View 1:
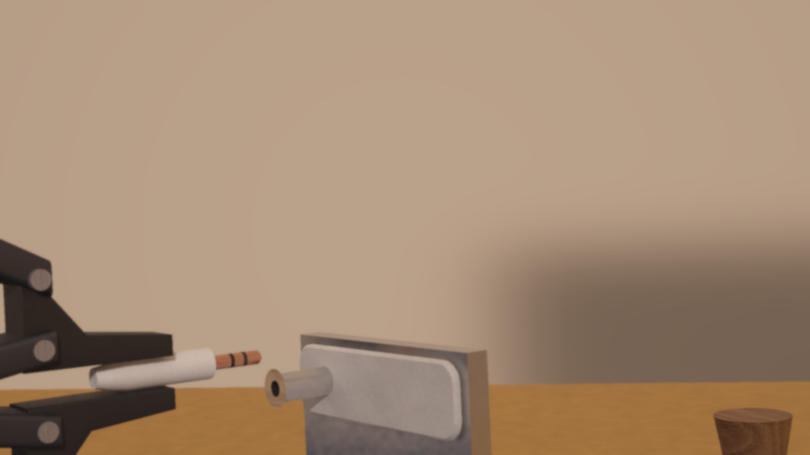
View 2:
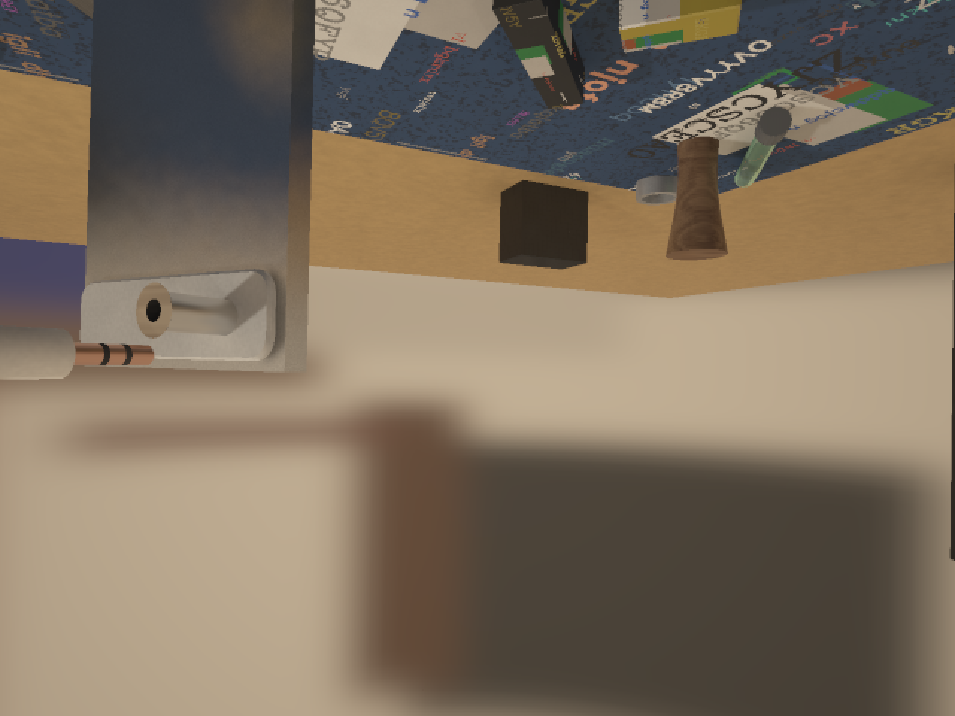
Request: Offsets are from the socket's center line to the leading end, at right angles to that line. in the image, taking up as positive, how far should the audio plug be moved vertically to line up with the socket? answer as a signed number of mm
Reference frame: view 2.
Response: +8 mm
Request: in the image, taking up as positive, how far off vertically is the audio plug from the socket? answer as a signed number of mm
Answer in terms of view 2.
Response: -8 mm
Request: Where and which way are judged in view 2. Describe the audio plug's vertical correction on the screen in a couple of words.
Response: Move it up
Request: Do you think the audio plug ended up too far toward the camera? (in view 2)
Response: Yes
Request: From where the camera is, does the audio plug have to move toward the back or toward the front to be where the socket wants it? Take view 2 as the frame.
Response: back
